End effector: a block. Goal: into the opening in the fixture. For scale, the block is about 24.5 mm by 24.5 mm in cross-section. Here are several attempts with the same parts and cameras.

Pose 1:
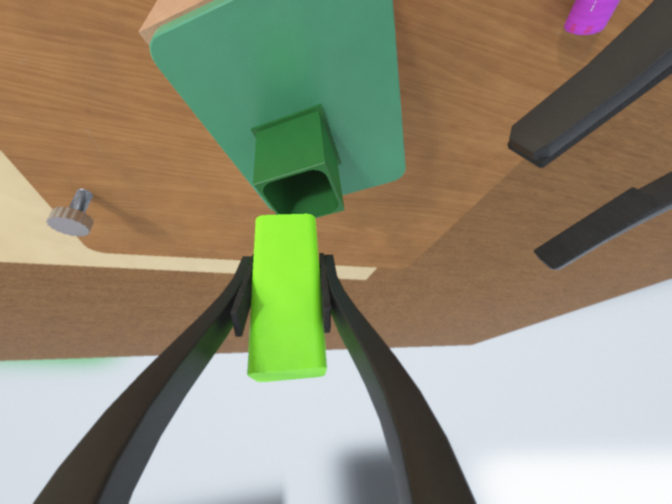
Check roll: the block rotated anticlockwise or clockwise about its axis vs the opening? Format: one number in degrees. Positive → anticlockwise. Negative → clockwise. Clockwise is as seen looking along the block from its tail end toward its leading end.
-20
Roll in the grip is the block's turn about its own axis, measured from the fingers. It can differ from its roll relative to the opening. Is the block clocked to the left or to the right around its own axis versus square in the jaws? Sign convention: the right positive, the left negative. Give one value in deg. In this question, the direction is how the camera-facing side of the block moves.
0
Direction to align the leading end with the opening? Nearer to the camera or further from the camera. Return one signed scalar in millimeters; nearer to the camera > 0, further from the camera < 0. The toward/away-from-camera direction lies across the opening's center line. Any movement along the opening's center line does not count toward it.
+2
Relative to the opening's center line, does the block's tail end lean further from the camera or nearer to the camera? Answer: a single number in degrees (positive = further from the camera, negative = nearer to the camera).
0
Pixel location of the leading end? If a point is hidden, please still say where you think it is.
(287, 232)
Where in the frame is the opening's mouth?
(302, 198)

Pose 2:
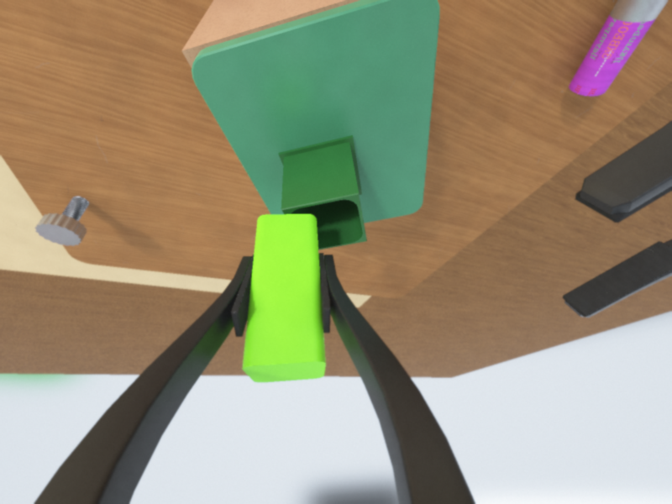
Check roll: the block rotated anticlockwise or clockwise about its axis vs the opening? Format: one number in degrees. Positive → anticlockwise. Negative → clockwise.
-15
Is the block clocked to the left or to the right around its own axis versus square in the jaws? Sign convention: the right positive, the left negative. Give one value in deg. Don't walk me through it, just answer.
0
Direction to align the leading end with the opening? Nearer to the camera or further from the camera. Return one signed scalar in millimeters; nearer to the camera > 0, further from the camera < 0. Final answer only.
0
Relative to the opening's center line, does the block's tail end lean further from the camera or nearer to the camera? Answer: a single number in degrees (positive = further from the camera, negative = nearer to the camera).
0
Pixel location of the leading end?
(288, 233)
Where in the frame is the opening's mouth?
(328, 227)

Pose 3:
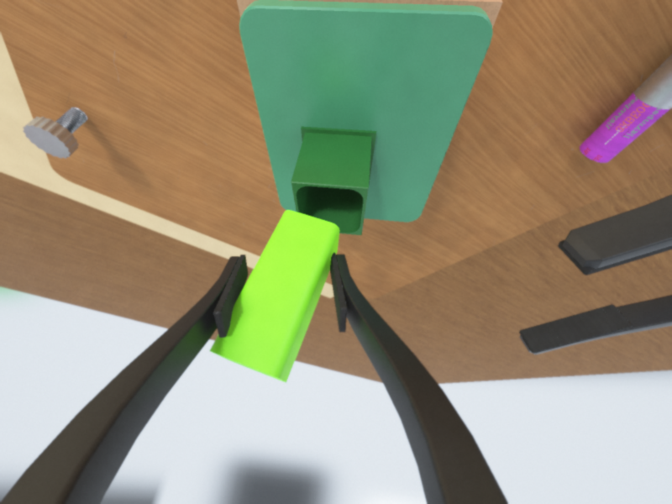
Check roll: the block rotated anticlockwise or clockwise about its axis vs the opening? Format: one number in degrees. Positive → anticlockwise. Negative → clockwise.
-3
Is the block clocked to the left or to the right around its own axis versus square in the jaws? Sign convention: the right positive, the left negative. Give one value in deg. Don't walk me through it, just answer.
-2
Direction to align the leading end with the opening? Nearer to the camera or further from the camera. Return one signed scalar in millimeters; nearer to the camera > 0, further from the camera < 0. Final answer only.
0
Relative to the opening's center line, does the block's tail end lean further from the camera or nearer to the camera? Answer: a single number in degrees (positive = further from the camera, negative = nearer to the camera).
+5
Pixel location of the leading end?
(312, 233)
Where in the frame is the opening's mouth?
(329, 211)

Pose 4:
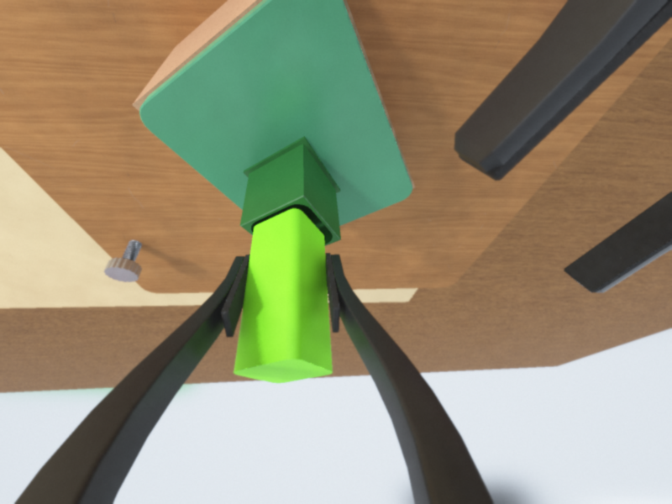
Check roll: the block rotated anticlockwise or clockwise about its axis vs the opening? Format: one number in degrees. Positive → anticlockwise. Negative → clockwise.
0
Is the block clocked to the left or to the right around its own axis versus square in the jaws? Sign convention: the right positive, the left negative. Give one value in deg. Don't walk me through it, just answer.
-31
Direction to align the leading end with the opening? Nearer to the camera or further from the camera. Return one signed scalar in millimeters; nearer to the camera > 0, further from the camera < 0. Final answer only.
-2
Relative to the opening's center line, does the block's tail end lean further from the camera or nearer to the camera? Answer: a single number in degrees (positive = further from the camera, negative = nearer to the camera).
0
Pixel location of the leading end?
(290, 233)
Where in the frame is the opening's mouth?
(293, 233)

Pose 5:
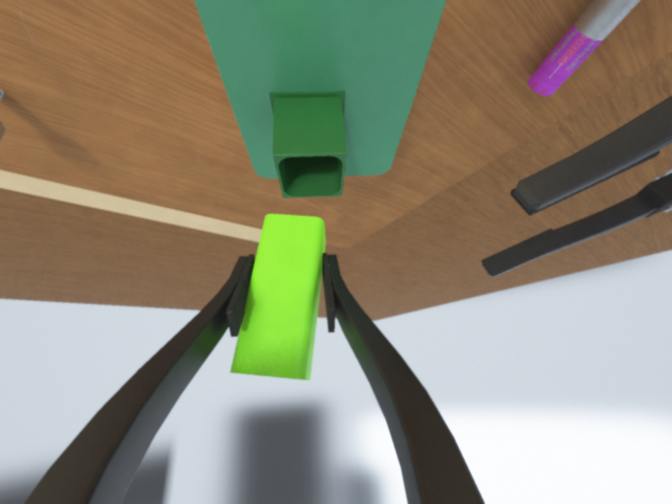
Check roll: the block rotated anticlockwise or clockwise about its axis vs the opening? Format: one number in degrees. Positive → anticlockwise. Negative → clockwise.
+2
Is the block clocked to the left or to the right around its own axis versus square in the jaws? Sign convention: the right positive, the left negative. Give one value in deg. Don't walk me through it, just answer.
-5
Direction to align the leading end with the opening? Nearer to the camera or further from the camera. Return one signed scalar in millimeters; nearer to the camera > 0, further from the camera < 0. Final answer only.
-4
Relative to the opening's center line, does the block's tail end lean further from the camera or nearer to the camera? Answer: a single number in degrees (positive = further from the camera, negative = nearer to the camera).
-2
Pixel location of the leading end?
(297, 230)
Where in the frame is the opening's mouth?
(311, 178)

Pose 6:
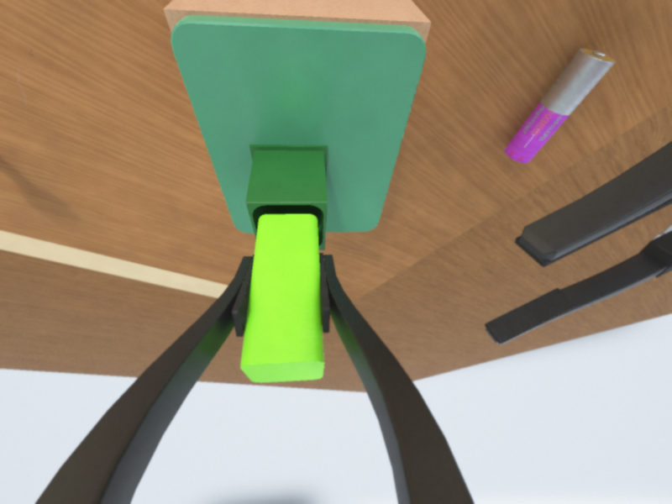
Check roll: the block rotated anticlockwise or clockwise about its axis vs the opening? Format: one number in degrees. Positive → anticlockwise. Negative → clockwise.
0
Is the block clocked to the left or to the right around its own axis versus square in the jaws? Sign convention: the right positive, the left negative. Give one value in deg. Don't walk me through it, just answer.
0
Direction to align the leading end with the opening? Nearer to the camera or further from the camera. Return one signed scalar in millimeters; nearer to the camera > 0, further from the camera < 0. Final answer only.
0
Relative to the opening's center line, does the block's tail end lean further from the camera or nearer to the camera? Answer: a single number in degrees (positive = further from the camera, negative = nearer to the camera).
0
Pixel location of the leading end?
(289, 233)
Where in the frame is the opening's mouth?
(289, 229)
